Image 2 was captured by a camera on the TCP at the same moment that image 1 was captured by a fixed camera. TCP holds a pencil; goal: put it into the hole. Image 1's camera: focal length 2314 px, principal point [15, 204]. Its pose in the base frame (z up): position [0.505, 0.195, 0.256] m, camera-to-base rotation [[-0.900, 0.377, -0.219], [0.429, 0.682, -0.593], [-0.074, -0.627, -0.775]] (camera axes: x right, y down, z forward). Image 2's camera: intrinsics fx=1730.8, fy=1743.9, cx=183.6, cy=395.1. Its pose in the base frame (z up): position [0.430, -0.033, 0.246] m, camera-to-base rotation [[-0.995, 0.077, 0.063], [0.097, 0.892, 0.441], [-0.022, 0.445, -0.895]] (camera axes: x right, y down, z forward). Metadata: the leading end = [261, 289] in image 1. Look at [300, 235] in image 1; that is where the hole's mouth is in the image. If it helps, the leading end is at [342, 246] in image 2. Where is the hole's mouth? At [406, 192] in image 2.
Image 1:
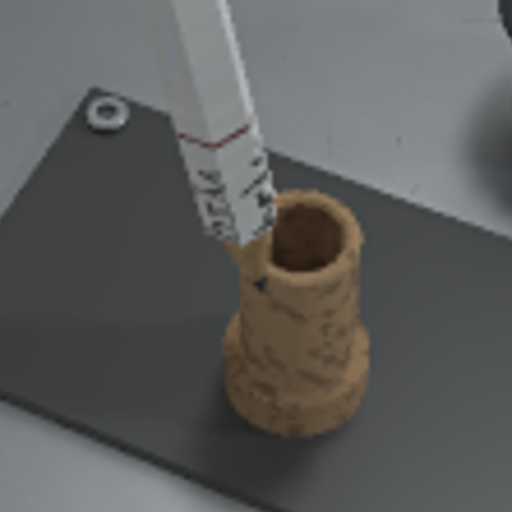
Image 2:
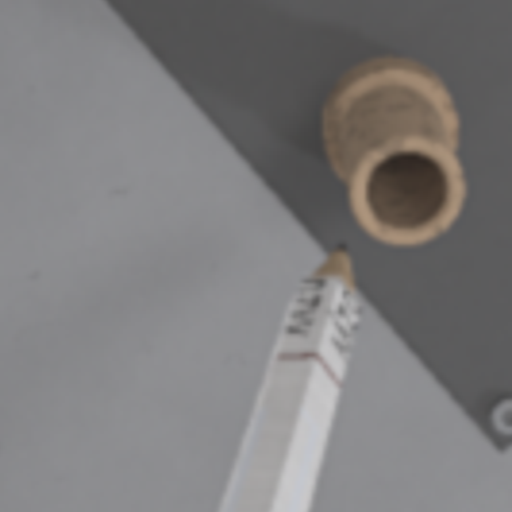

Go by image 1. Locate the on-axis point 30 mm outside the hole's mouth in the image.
[305, 69]
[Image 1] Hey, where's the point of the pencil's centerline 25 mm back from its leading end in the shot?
[230, 177]
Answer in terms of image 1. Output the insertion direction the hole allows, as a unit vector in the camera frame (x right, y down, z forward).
[0.07, 0.63, 0.78]
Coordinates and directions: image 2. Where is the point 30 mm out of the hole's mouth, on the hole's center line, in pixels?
[431, 282]
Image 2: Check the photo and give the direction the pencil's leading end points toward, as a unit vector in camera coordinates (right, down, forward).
[0.20, -0.48, 0.85]
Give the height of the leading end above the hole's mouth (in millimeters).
1.7 mm
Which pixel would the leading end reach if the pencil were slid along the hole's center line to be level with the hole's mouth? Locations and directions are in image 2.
[342, 241]
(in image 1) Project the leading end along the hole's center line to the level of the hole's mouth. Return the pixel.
[261, 297]
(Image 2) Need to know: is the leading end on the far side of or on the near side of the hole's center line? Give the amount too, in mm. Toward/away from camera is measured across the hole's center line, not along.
far side, 4.7 mm
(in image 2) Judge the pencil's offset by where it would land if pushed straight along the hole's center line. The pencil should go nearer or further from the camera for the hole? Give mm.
Nearer, 4.7 mm.
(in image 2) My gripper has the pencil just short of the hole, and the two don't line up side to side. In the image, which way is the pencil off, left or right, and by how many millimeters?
Left, 9.5 mm
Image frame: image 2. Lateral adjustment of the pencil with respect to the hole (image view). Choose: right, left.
Right
